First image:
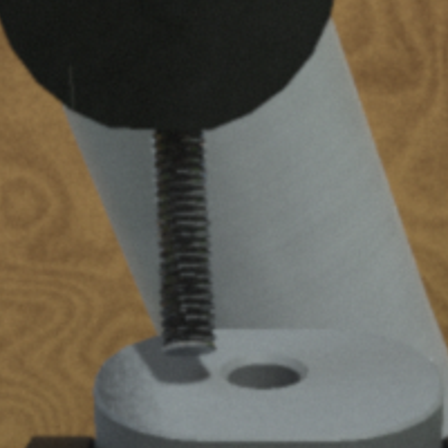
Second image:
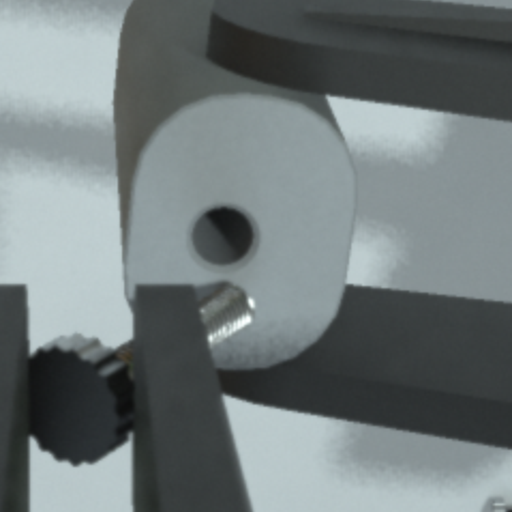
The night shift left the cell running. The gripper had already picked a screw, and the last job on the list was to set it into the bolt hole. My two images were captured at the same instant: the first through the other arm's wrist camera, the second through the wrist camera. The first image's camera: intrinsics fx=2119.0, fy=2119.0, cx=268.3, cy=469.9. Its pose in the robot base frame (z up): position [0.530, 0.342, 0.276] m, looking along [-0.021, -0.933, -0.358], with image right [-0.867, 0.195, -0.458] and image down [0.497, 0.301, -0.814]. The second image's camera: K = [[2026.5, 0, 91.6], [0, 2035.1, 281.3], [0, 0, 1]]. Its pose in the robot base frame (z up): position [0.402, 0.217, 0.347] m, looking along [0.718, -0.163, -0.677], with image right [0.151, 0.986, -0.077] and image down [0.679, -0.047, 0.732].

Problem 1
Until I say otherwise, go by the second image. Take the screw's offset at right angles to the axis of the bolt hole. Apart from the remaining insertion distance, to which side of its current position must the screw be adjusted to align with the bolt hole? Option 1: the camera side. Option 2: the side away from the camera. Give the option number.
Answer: 1

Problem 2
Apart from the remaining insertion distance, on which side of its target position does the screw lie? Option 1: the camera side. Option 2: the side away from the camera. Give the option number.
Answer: 2

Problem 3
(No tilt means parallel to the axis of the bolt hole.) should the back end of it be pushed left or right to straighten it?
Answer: right

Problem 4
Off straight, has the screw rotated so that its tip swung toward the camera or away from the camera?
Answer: Away from the camera
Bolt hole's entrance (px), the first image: (264, 371)
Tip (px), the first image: (189, 351)
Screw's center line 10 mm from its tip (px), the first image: (182, 211)
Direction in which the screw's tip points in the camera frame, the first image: [0.05, 0.99, -0.14]
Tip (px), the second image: (235, 306)
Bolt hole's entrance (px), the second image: (223, 238)
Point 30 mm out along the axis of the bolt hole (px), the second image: (251, 377)
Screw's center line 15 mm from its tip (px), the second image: (139, 363)
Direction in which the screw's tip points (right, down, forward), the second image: [0.56, -0.29, 0.78]
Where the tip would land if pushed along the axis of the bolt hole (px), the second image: (233, 297)
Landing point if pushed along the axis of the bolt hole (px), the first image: (190, 380)

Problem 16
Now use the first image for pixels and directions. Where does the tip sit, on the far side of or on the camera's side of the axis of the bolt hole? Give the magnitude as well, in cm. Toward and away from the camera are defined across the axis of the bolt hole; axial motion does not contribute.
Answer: 0.14 cm to the camera's side

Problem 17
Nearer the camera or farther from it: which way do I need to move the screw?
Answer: Farther from it.

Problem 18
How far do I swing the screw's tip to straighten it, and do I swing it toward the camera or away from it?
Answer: 35°, away from the camera

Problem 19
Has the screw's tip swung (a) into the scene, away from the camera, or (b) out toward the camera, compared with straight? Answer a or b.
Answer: b
